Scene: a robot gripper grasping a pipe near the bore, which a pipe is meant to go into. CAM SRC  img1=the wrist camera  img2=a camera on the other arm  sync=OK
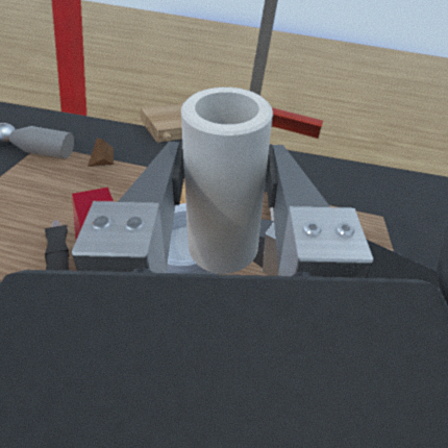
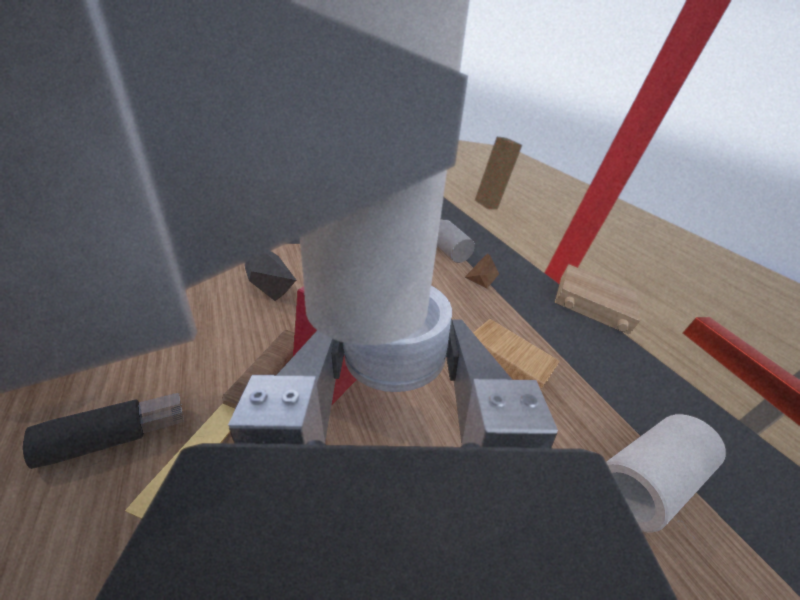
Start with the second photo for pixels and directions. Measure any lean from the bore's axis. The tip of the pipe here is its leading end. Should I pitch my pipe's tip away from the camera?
Yes.
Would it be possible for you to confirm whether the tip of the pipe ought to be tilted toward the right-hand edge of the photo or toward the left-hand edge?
It ought to be tilted toward the right-hand edge.
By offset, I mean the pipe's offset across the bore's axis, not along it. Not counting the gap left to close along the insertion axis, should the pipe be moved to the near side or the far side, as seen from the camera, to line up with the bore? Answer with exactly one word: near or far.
far
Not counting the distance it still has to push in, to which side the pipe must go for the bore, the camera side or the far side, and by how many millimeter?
To the far side, 28.4 mm.
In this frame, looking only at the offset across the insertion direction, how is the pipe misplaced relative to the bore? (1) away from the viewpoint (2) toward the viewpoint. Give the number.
2
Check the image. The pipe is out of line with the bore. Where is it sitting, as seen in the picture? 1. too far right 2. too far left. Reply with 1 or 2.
2
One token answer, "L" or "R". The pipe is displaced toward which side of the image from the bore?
L
